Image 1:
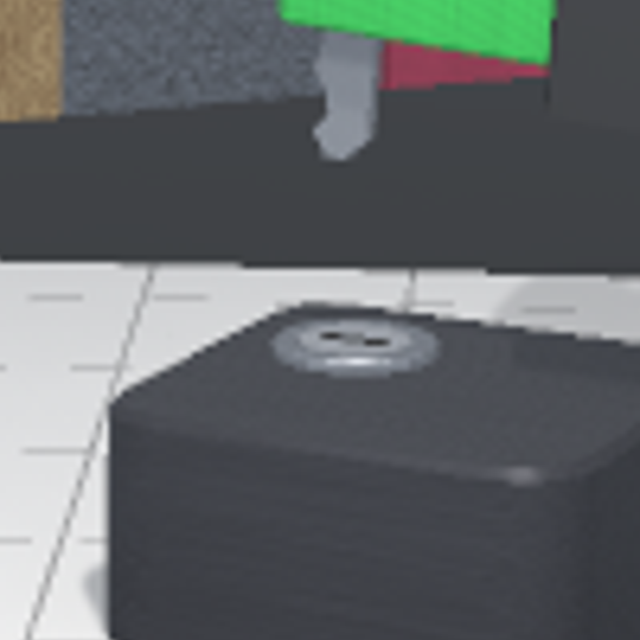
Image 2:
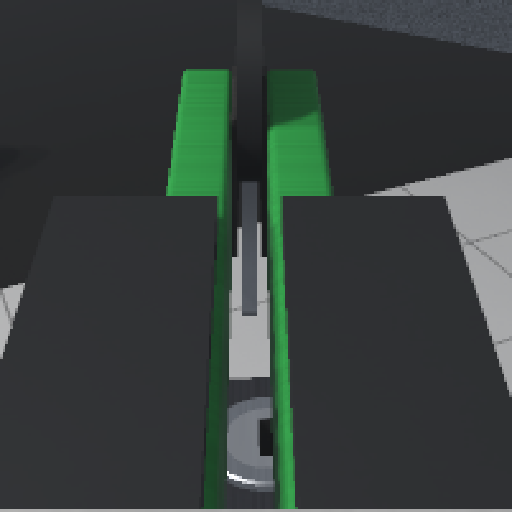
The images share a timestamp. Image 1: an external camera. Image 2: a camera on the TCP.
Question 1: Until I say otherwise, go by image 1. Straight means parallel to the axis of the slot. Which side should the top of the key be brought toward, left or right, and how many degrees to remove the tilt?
Left, 4°

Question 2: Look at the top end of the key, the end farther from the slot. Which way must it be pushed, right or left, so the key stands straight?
Left

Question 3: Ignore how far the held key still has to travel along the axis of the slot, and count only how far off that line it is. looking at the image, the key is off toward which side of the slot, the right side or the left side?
the left side

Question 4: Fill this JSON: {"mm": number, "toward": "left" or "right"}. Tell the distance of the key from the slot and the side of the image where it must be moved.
{"mm": 2.6, "toward": "right"}

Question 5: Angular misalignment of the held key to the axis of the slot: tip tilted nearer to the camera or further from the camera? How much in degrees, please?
nearer, 2°

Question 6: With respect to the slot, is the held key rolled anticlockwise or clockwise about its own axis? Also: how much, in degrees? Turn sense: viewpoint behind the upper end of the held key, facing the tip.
0°

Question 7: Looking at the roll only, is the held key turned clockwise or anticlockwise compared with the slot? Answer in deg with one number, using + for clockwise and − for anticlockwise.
0

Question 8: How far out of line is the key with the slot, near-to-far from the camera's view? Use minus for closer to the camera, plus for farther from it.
-0.7 mm
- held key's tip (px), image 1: (338, 156)
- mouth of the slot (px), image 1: (355, 339)
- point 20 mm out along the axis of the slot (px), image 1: (358, 186)
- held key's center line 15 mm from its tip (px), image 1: (349, 40)
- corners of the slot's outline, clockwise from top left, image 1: (317, 337), (328, 332), (392, 341), (382, 346)
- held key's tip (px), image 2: (249, 310)
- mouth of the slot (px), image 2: (268, 436)
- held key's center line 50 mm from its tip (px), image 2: (249, 10)
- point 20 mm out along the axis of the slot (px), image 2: (262, 338)
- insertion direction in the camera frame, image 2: [0.06, 0.90, 0.44]
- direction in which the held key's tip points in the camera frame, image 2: [0.00, 0.88, 0.48]
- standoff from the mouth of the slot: 24.0 mm
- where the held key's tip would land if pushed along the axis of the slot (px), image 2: (257, 428)
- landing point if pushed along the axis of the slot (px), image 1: (334, 340)
